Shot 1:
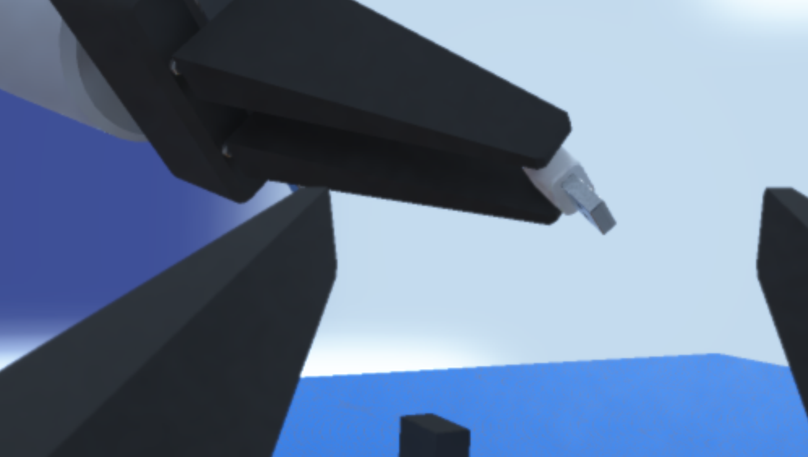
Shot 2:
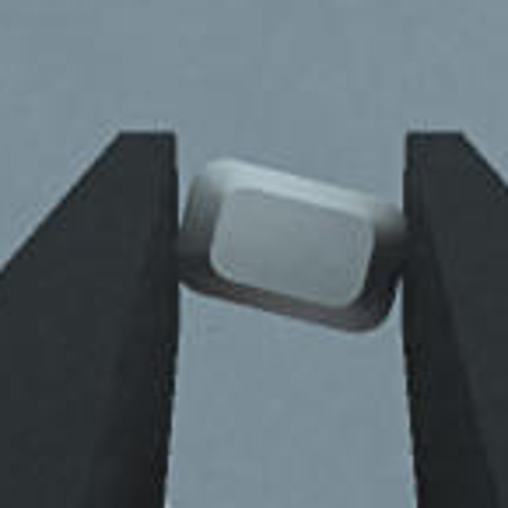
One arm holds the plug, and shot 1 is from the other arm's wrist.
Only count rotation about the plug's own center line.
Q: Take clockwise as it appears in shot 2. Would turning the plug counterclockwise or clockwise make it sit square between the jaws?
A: Counterclockwise
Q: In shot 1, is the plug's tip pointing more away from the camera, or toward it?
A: Toward
